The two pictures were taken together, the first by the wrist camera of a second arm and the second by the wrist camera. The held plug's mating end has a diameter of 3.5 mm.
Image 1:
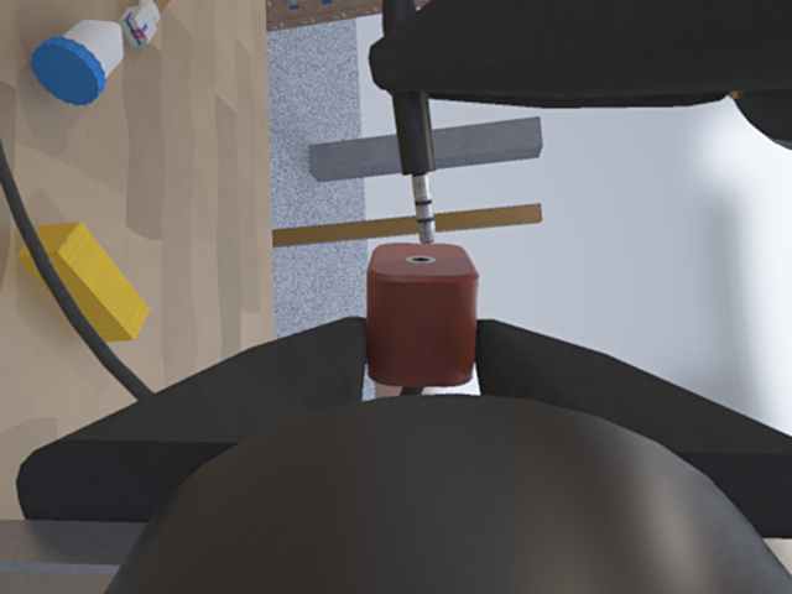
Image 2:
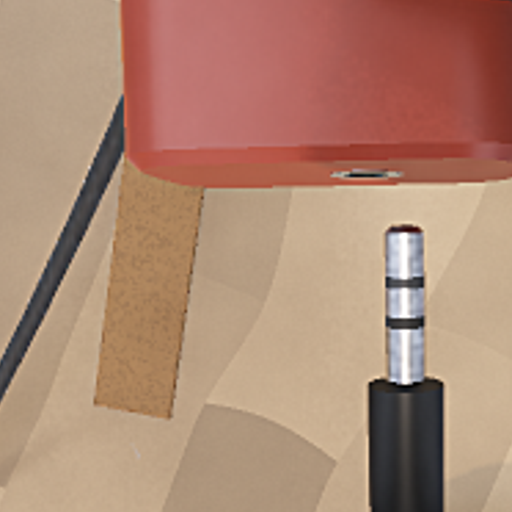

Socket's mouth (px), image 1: (420, 259)
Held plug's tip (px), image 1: (428, 242)
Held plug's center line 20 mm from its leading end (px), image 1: (415, 141)
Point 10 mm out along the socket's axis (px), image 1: (421, 213)
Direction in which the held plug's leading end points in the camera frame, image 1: [0.14, 0.95, 0.27]
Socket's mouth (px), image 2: (366, 174)
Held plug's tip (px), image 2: (404, 226)
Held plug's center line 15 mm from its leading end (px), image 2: (405, 395)
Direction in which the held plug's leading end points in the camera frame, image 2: [-0.02, -0.95, -0.31]
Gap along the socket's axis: 4.5 mm
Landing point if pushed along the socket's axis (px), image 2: (404, 171)
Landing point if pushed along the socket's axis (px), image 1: (427, 263)

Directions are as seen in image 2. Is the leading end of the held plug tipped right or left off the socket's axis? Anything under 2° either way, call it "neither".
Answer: neither

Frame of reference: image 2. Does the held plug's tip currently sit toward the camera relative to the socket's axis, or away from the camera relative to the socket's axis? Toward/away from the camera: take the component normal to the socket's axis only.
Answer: Toward

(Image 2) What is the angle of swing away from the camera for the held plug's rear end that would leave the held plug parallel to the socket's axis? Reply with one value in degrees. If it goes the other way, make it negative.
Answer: -9

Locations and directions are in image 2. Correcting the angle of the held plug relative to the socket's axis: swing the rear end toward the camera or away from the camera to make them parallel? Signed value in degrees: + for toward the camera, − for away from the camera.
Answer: +9

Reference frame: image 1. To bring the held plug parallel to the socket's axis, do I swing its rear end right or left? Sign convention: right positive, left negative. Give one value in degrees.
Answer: +9

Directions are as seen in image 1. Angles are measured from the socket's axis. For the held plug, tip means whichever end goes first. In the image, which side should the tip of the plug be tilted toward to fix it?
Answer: Left

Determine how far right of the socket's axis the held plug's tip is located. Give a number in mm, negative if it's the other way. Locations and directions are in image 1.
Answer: +1.4

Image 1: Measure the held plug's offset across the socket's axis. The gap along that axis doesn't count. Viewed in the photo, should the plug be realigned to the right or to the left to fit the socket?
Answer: Left
